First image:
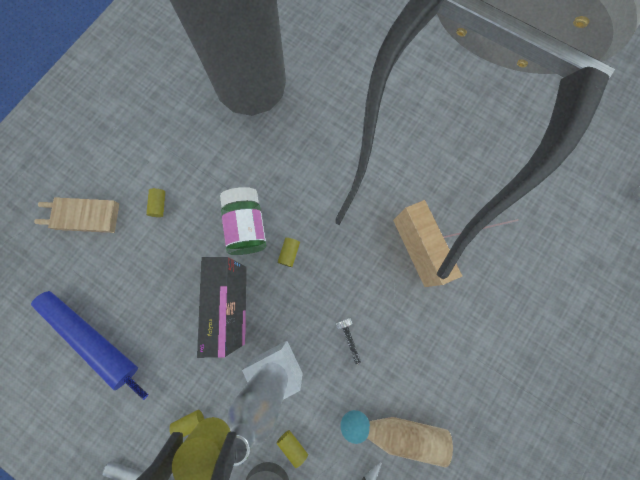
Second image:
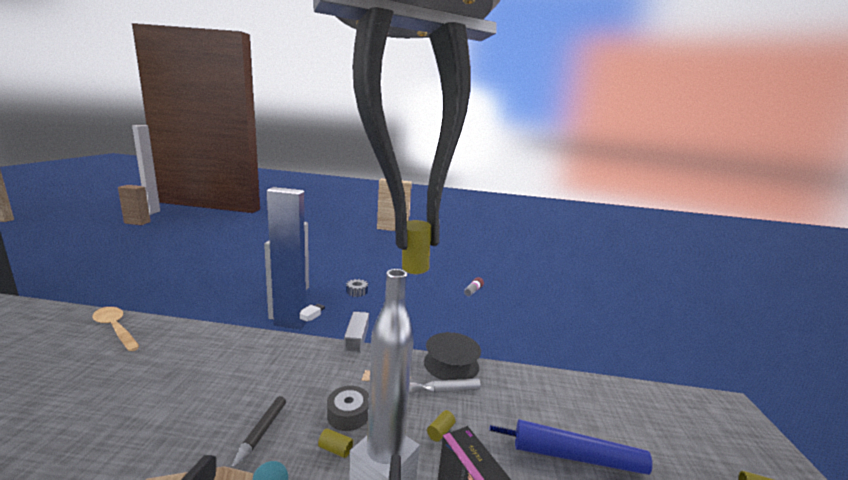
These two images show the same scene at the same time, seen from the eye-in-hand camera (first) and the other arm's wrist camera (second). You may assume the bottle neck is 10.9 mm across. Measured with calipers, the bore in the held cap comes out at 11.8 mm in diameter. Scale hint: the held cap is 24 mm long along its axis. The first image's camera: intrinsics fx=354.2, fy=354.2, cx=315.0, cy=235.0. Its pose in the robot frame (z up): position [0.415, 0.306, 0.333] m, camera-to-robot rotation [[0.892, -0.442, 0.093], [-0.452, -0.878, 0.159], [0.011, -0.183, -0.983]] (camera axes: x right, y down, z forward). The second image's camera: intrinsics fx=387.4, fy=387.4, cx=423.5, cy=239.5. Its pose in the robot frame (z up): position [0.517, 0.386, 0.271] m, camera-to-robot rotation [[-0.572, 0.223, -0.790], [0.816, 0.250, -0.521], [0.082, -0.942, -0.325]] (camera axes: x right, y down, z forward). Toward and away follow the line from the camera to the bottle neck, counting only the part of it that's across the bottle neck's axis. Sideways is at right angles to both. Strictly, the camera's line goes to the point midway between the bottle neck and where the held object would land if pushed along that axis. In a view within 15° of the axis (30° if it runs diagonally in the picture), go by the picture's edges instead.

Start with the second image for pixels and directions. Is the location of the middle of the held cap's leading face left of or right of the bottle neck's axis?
right
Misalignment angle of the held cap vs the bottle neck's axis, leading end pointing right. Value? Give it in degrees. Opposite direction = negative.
+3
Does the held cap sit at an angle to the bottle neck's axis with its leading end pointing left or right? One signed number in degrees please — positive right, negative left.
+3
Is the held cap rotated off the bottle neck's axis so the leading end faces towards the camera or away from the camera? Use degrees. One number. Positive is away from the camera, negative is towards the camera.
+5
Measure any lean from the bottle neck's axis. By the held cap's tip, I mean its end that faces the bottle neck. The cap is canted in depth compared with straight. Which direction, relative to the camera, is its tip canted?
Away from the camera
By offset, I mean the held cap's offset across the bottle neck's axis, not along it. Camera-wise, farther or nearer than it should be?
Nearer
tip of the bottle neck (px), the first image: (235, 450)
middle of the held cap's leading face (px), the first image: (211, 438)
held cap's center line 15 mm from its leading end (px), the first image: (203, 453)
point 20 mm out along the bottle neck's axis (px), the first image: (222, 475)
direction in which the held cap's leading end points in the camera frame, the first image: [-0.10, 0.24, 0.97]
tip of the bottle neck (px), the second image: (396, 273)
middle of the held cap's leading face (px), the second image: (415, 267)
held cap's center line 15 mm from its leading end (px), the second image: (416, 242)
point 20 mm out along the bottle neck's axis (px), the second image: (399, 238)
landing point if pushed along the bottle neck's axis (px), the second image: (414, 275)
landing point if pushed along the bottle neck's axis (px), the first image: (214, 434)
